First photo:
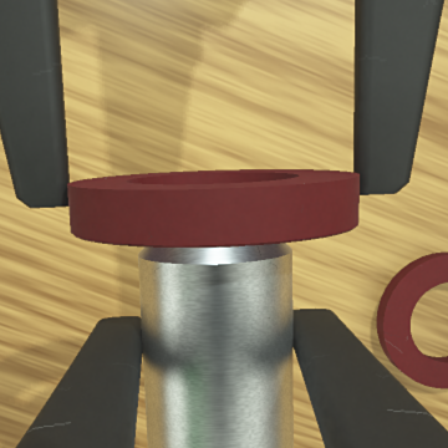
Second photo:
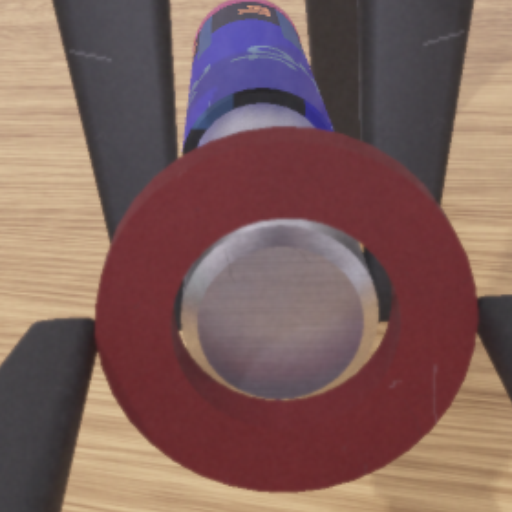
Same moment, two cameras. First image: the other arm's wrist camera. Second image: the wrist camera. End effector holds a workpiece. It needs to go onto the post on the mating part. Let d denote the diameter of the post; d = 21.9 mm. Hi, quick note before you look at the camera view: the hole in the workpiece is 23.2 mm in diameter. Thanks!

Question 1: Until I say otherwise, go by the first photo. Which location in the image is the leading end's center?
[213, 226]
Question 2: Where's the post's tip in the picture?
[214, 238]
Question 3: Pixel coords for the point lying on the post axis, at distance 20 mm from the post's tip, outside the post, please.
[210, 92]
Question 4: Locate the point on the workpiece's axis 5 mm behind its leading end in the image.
[212, 189]
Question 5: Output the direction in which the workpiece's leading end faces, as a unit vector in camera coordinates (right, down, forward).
[0.03, 0.97, 0.23]
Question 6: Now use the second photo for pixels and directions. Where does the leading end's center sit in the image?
[282, 303]
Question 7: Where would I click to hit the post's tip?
[280, 325]
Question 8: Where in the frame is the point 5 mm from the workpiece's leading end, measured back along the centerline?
[284, 321]
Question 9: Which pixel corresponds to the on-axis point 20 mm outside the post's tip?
[291, 413]
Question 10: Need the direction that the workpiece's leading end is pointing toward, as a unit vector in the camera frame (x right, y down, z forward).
[0.02, -0.36, 0.93]
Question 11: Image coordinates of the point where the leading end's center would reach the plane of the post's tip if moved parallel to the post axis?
[281, 295]
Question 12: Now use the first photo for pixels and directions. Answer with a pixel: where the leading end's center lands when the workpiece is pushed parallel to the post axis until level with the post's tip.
[213, 242]
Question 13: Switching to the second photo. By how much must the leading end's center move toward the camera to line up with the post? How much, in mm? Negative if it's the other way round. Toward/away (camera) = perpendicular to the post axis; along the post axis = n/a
-3.5
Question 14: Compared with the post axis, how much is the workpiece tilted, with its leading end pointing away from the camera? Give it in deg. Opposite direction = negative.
0
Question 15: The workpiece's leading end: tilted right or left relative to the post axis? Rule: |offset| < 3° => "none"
none
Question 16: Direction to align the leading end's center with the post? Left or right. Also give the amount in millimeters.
left, 0.5 mm
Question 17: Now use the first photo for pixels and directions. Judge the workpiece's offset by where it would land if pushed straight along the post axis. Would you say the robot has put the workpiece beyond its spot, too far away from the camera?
No
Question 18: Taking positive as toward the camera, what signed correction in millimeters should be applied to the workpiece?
-3.5 mm
